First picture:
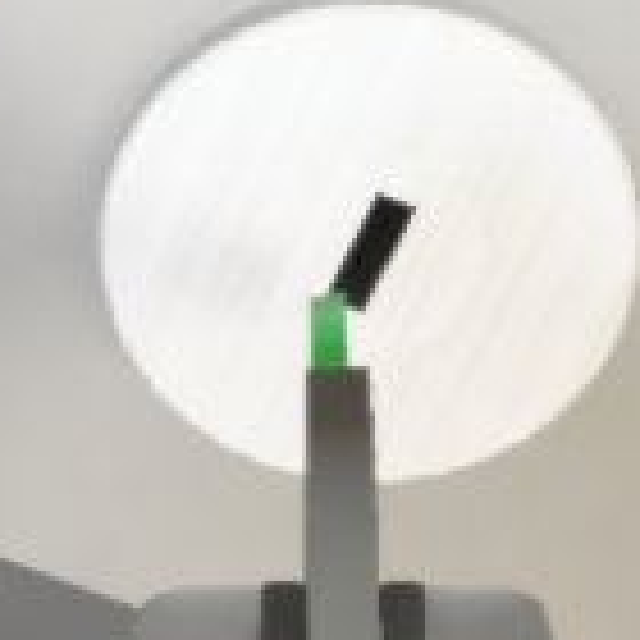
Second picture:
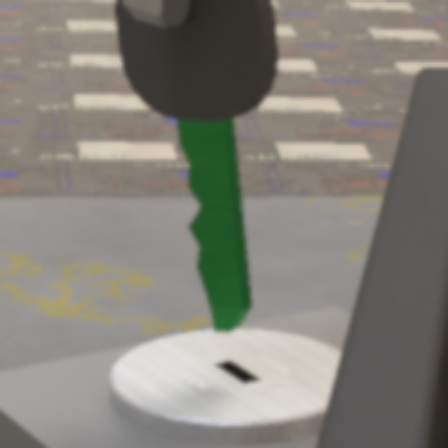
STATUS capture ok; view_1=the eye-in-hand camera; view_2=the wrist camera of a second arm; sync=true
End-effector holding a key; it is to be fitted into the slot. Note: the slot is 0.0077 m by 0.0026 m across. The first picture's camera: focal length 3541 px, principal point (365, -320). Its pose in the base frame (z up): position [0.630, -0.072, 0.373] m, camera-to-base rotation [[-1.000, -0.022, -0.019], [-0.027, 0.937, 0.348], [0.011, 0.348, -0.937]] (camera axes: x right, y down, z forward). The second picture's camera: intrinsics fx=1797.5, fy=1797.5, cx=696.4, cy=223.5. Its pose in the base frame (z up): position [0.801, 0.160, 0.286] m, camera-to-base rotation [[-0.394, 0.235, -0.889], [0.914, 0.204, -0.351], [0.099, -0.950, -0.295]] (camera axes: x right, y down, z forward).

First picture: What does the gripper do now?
Tilt the key's back end 9° away from the camera, pivoting on its tip. Turn it 24° clockwise, as seen from its back end. Move the key 2.5 mm right. Then slide it straight in.
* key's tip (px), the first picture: (326, 311)
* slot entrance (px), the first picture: (370, 252)
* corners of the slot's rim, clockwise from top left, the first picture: (377, 189), (419, 206), (363, 315), (321, 298)
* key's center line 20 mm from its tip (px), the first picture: (333, 461)
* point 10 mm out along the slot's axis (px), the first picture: (372, 344)
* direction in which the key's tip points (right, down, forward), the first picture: [-0.03, -0.20, 0.98]
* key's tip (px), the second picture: (226, 330)
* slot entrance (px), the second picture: (237, 372)
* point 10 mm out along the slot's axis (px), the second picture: (239, 298)
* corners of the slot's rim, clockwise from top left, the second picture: (212, 364), (230, 360), (262, 380), (244, 384)
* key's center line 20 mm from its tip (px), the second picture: (210, 174)
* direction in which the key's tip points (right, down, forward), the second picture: [0.04, 0.97, 0.23]
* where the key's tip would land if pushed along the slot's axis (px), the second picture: (225, 378)
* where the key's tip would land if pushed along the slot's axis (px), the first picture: (326, 252)
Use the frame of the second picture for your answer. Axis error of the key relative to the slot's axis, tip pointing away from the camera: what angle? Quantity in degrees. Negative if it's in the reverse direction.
-6
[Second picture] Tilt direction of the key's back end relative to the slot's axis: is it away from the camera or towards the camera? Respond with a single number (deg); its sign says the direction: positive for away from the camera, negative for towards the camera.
6
